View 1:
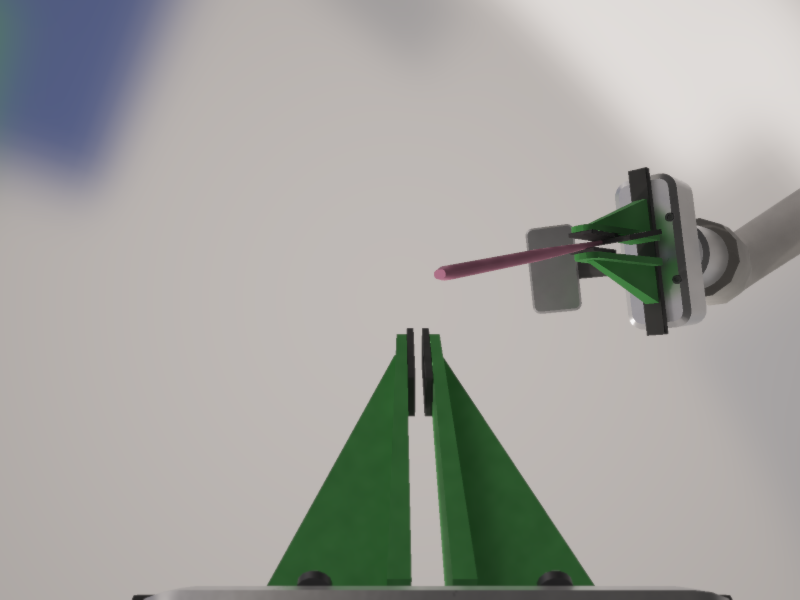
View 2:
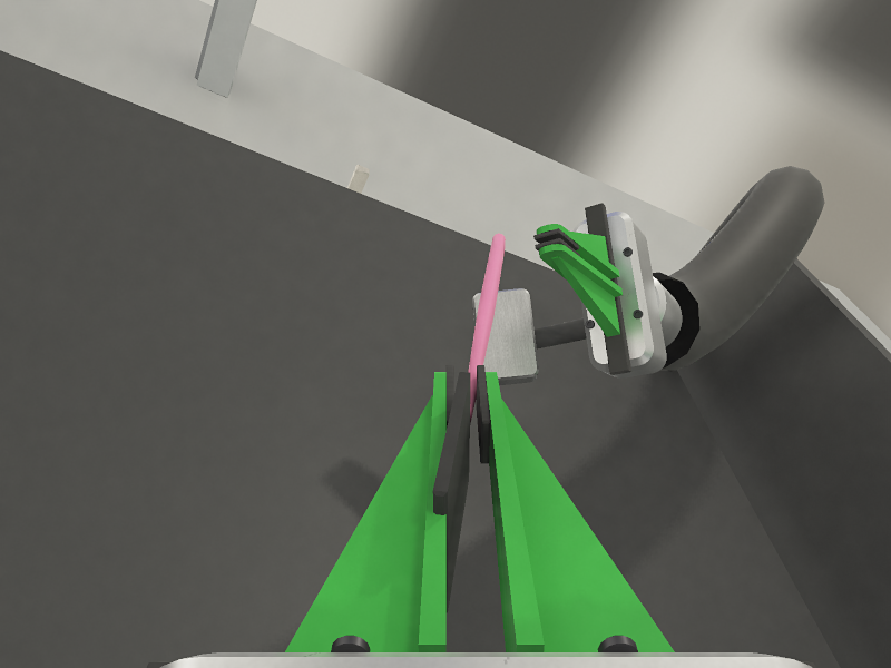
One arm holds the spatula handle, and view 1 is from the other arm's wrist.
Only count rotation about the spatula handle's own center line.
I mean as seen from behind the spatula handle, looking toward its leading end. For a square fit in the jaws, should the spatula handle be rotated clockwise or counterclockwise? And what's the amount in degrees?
0°
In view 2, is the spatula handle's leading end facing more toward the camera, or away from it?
Away
